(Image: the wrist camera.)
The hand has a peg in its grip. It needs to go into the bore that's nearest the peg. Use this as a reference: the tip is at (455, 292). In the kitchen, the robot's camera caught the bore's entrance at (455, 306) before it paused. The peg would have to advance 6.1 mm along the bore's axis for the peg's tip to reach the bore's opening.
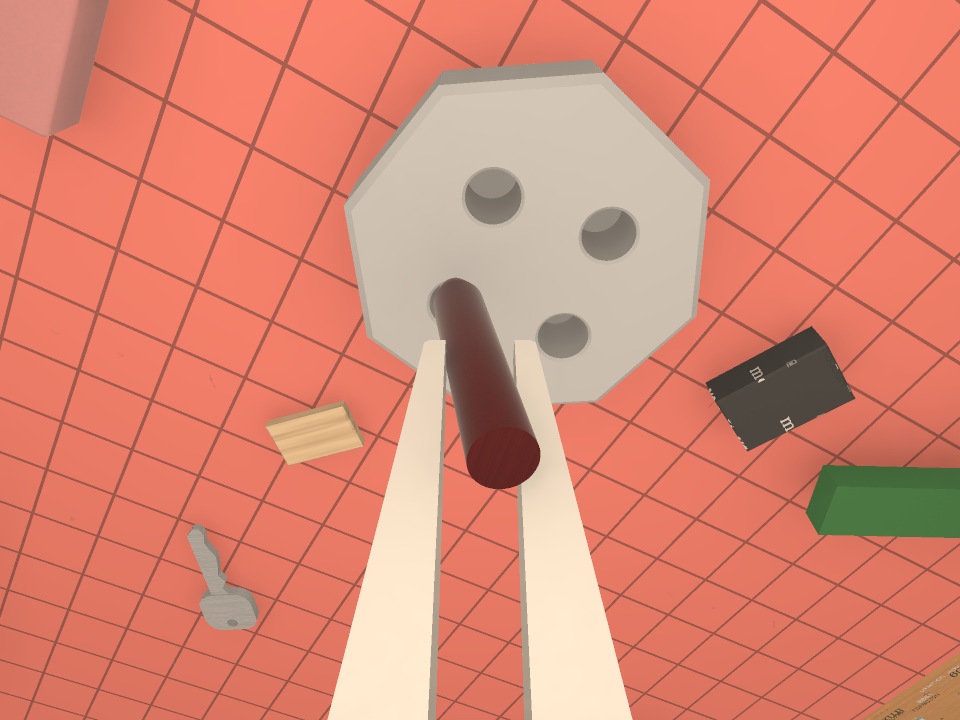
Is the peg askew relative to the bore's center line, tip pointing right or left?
left
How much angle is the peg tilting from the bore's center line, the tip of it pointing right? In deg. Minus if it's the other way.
-7.8
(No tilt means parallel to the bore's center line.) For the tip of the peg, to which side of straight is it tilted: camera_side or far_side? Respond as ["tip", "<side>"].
["tip", "far_side"]
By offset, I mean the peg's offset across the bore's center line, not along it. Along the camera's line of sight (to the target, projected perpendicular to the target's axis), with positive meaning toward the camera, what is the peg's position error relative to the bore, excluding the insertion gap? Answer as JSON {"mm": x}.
{"mm": 7}
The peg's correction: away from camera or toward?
Away from the camera.
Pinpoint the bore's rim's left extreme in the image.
(429, 304)
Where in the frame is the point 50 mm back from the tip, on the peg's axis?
(486, 400)
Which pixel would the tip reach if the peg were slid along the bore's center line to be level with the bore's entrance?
(455, 282)
